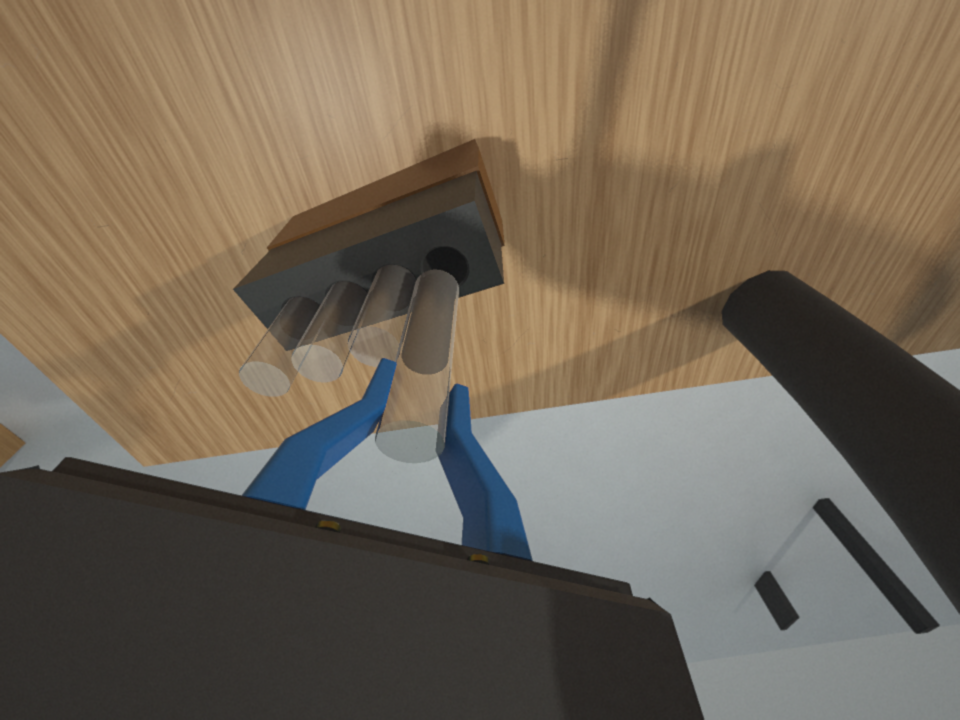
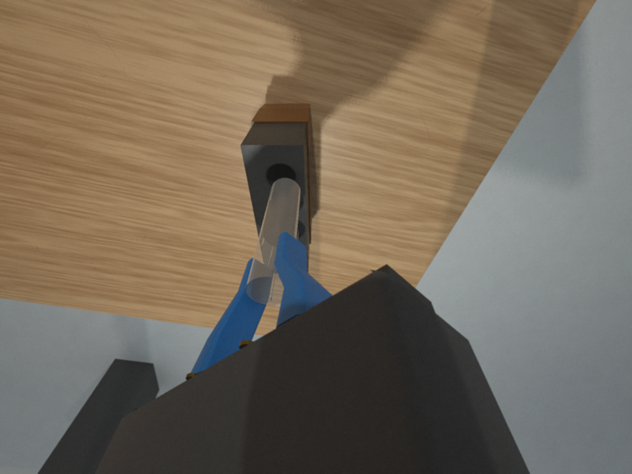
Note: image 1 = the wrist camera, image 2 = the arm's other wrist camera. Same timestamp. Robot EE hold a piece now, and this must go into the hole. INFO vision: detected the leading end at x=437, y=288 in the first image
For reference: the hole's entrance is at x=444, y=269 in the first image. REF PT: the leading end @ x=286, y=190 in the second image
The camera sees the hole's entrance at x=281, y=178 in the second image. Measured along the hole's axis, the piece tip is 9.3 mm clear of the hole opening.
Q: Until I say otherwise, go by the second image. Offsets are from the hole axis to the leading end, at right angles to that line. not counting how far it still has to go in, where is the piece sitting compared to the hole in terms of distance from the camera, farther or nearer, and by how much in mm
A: farther, 4 mm

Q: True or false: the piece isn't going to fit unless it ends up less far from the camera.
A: True

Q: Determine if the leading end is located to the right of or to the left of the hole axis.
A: right

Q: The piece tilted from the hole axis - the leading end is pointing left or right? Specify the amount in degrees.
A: 0°

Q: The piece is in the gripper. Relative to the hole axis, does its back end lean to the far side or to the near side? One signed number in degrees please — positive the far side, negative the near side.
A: 0
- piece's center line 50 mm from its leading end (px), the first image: x=425, y=354
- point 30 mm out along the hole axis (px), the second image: x=276, y=199
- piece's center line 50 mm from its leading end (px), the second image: x=278, y=233
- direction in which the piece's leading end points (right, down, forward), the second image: [0.00, -0.65, 0.76]
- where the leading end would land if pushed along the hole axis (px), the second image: x=287, y=184
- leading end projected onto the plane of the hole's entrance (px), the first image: x=438, y=279
